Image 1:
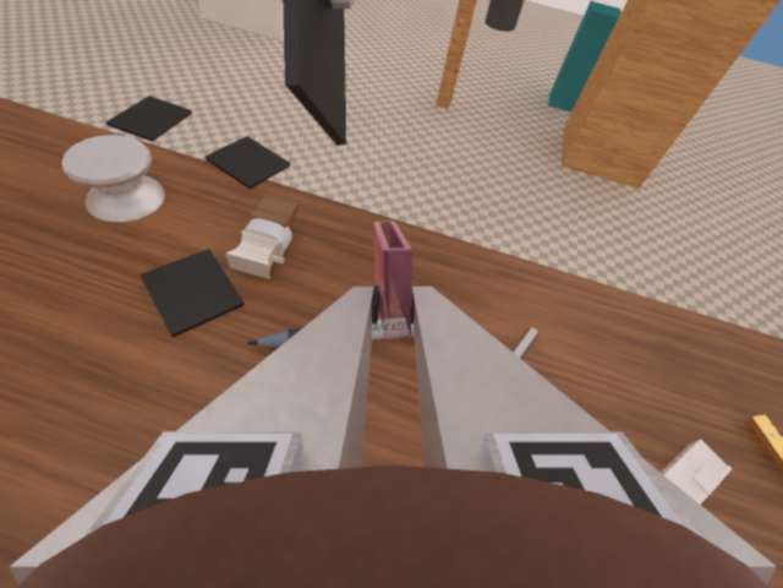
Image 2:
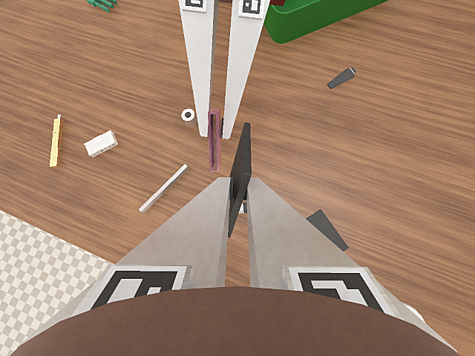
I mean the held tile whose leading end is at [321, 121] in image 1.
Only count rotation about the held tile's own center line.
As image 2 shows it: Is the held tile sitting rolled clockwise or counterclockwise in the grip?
clockwise
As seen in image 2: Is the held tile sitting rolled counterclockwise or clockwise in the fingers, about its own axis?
clockwise
